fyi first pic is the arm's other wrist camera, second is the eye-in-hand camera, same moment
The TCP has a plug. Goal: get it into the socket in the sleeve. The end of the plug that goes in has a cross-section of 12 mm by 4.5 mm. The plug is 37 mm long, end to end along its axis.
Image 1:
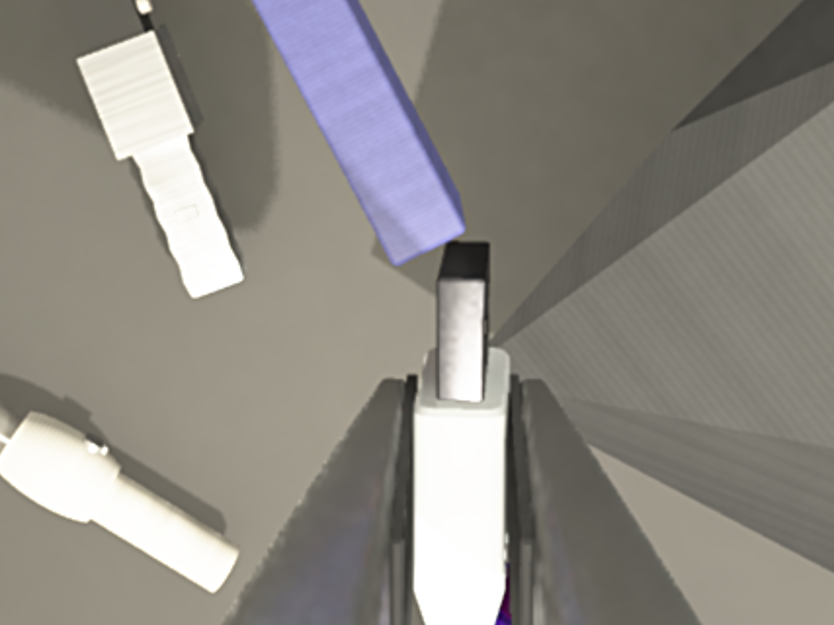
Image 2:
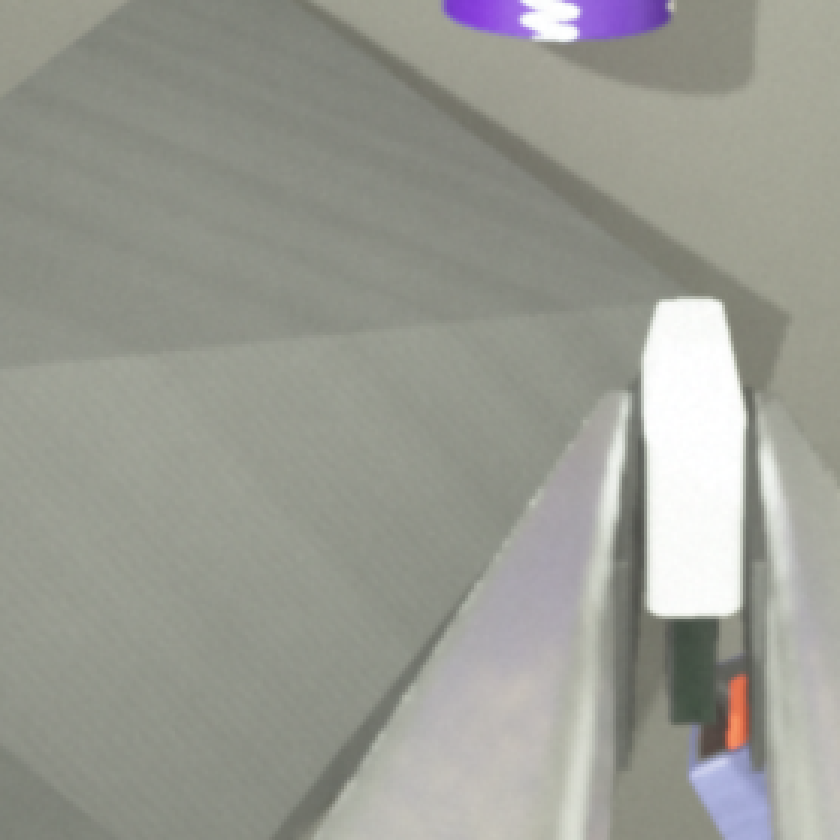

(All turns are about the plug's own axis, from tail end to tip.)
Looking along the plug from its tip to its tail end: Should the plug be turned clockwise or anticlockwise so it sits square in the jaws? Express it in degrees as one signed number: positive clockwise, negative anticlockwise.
-3.2
